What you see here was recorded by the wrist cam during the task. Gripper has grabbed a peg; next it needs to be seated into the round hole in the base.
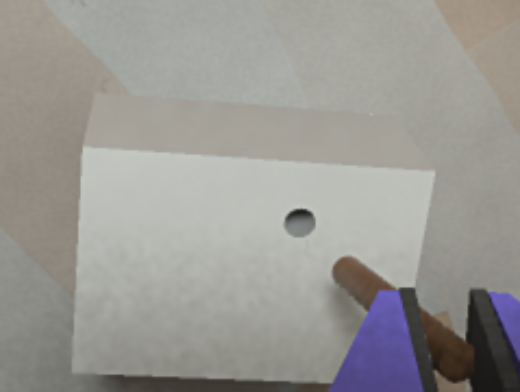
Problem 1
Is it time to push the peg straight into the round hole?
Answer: Not yet. Tilt the peg's tail end 13 degrees to the left and 5 degrees away from the viewer, pivoting on its leading end. Shift the peg 4.2 mm to the left and 1.6 mm toward the viewer. Then push it straight in.
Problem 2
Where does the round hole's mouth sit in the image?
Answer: (299, 223)
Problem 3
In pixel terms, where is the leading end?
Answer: (347, 271)
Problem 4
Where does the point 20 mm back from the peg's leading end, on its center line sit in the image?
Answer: (407, 320)
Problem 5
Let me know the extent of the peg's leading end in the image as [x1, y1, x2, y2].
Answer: [331, 255, 362, 287]
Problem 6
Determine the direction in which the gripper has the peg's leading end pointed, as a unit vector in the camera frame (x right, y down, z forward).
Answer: [-0.29, -0.19, 0.94]
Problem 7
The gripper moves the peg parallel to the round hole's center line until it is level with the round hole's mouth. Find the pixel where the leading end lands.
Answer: (328, 222)
